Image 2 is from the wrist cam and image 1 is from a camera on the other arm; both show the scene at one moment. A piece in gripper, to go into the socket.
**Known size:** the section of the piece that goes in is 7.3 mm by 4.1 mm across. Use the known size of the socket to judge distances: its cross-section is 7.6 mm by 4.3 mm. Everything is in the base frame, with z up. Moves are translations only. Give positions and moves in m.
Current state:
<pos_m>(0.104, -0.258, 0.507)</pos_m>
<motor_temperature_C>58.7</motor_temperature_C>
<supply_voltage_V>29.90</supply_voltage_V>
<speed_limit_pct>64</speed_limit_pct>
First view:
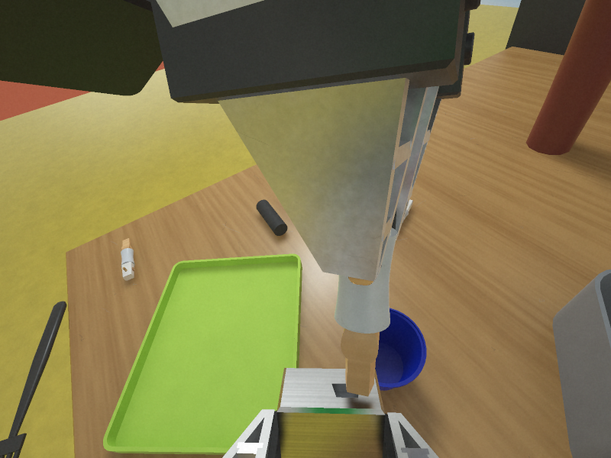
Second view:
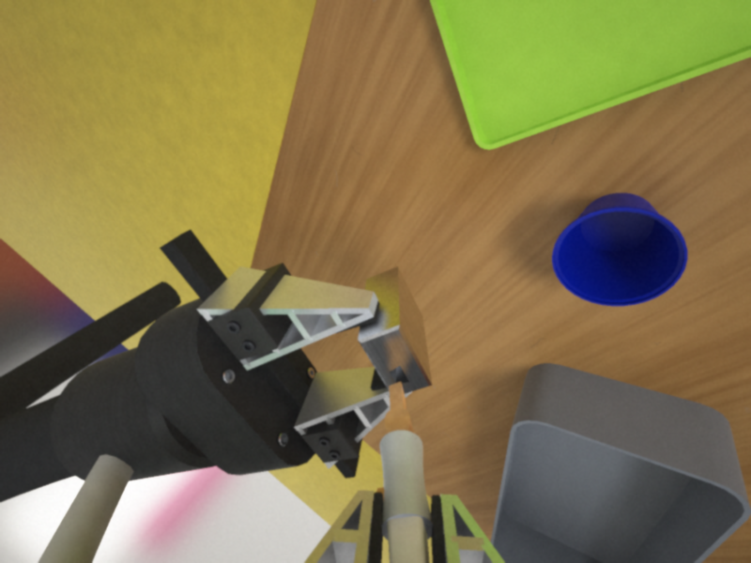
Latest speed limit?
64%
